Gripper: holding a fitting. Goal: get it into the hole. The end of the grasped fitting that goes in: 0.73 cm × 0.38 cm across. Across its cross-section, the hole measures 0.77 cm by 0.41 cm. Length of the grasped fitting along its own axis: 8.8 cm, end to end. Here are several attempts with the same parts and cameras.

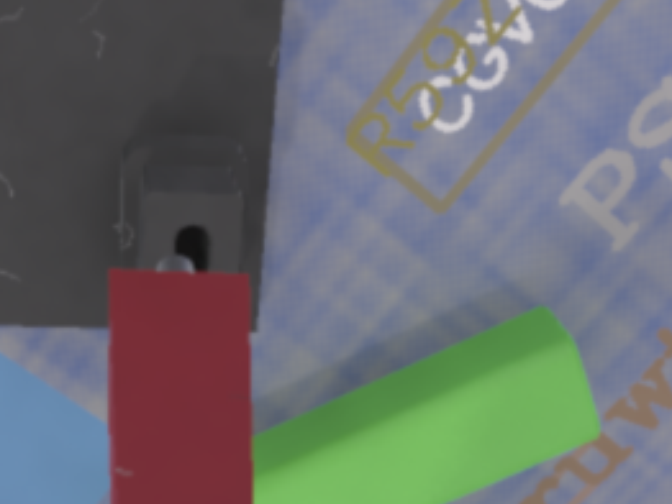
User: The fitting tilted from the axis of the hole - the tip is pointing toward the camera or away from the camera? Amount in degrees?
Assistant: toward, 11°
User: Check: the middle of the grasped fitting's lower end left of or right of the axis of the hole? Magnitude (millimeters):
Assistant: left, 2.5 mm
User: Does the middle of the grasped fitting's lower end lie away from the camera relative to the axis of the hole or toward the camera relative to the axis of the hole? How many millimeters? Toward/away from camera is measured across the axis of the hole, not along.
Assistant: toward, 4.2 mm
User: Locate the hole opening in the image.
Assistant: [191, 259]

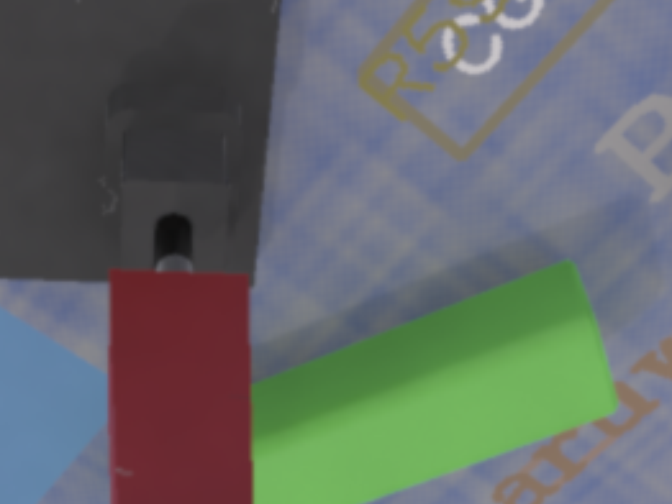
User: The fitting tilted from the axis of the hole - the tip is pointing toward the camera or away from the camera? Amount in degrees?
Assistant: 0°
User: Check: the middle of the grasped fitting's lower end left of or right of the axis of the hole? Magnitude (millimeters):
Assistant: 0.0 mm
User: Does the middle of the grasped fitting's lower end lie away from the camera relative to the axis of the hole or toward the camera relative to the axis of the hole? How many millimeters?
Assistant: 0.0 mm
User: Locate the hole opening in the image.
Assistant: [173, 248]

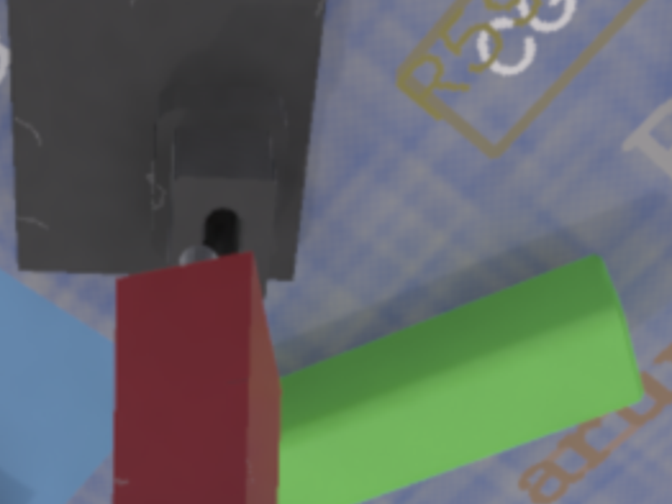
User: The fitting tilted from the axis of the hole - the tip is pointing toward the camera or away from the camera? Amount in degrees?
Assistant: toward, 1°
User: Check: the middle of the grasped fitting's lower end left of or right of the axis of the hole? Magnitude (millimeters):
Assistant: left, 2.3 mm
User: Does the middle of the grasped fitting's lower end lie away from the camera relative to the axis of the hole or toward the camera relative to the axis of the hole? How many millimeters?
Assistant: toward, 4.4 mm
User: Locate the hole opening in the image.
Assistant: [221, 241]

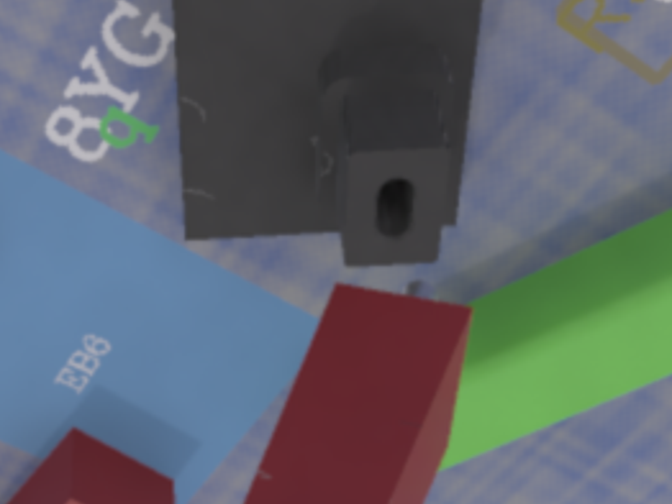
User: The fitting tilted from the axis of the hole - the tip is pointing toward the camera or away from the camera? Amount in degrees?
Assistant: away, 12°
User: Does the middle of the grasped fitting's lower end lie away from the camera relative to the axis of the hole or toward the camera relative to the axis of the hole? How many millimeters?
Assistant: toward, 3.8 mm
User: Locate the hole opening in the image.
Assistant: [395, 209]

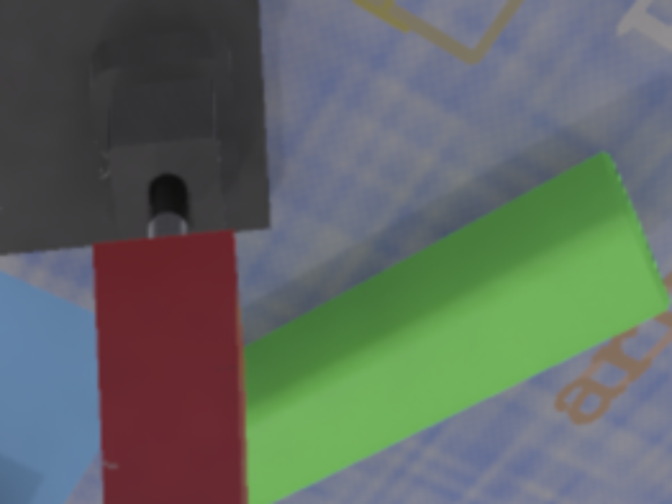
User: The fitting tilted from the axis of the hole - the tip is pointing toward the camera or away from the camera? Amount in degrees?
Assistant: 0°
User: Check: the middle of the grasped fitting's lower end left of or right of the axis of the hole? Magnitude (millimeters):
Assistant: left, 0.1 mm
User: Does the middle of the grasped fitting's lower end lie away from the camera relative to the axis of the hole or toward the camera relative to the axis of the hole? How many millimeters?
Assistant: 0.0 mm
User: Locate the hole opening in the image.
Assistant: [169, 209]

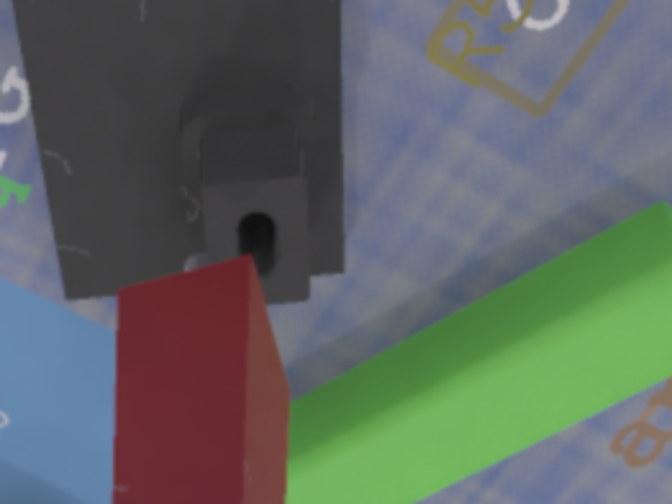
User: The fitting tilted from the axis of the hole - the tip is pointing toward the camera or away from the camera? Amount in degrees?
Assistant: 0°
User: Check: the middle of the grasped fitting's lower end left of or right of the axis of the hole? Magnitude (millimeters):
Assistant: left, 5.6 mm
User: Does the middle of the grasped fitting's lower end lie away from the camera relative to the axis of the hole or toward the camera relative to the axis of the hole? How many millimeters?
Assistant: toward, 2.3 mm
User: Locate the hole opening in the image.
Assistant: [257, 245]

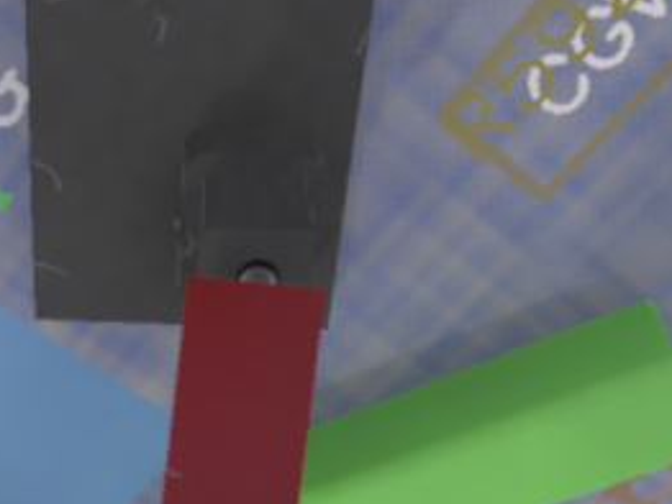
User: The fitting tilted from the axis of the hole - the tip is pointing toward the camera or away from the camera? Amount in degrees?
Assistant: away, 2°
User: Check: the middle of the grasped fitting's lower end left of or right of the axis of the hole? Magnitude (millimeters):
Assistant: right, 0.1 mm
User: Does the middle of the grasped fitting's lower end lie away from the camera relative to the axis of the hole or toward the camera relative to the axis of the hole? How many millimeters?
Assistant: away, 0.1 mm
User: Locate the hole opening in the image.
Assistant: [256, 295]

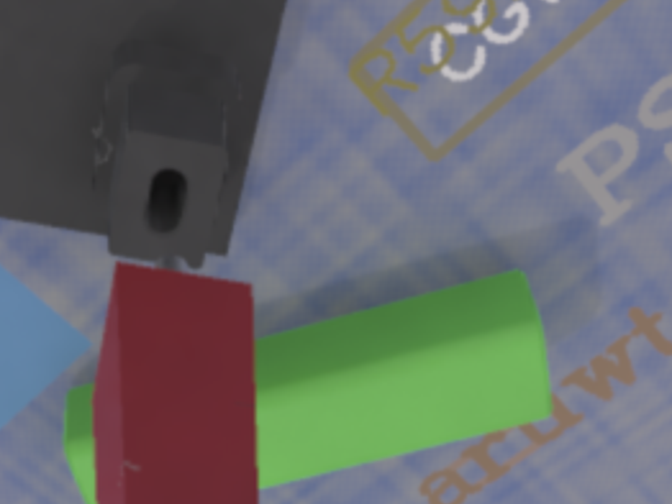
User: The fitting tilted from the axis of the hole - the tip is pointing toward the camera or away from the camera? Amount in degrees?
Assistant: 0°
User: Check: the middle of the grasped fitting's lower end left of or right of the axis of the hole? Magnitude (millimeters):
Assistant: left, 0.1 mm
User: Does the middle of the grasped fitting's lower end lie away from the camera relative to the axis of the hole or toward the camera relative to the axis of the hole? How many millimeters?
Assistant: away, 0.1 mm
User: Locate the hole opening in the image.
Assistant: [166, 202]
